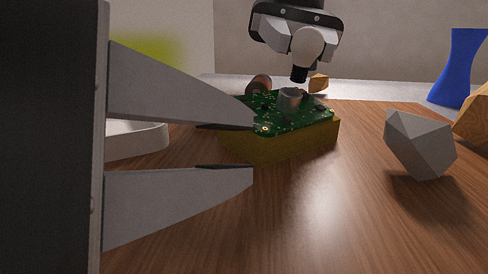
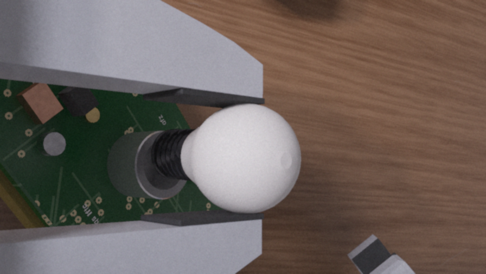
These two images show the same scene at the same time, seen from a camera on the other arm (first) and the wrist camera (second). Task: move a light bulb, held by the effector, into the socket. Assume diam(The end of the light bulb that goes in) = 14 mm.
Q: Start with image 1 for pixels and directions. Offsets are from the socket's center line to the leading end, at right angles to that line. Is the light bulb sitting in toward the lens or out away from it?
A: out
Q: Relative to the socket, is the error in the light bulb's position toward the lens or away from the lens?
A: Away from the lens
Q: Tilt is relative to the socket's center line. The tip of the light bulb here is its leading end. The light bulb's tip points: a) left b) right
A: b
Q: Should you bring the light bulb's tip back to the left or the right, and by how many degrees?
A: The left, 3°
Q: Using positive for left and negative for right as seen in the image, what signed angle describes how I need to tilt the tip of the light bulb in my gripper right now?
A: 3°
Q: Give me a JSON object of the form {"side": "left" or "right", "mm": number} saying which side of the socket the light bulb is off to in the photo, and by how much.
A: {"side": "right", "mm": 1.9}
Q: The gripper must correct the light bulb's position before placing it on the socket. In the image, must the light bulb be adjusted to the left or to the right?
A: To the left
